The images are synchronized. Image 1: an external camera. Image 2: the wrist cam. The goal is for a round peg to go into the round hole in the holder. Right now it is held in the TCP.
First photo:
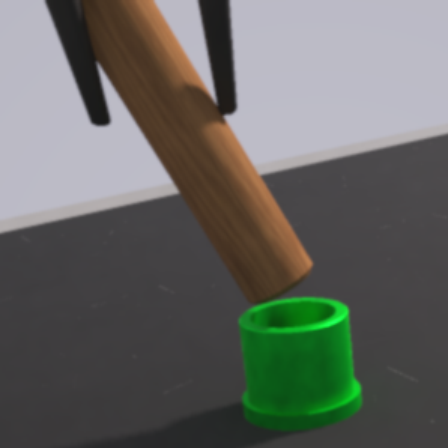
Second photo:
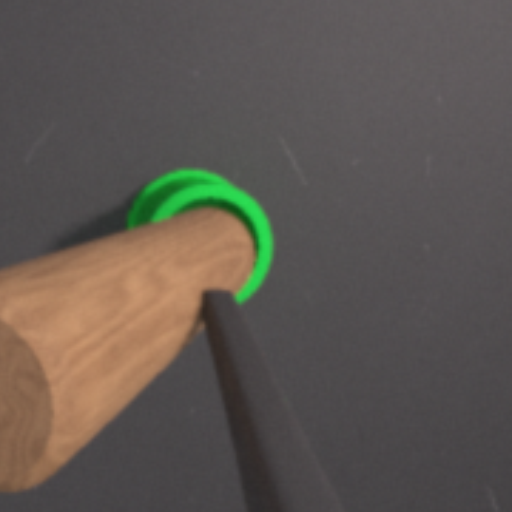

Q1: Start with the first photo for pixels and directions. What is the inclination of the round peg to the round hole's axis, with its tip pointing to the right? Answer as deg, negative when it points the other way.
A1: 25

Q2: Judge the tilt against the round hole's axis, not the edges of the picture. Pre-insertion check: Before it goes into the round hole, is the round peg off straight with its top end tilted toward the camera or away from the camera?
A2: Its top end is tilted 3° away from the camera.

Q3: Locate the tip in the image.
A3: (283, 287)

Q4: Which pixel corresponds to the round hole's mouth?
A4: (293, 314)

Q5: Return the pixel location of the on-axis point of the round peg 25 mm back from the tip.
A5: (244, 223)

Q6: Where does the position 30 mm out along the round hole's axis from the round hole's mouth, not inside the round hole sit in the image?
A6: (284, 227)

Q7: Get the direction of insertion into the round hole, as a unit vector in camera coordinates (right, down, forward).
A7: [0.09, 0.94, 0.34]

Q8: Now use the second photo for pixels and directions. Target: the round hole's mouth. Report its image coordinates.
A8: (209, 249)

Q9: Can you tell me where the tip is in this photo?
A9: (208, 254)

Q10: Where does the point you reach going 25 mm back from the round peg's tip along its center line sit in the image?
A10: (185, 269)

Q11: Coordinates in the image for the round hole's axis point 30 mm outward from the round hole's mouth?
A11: (236, 269)

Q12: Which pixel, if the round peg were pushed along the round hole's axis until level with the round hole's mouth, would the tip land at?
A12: (201, 248)

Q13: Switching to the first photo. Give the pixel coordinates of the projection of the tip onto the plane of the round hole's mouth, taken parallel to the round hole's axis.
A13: (286, 314)
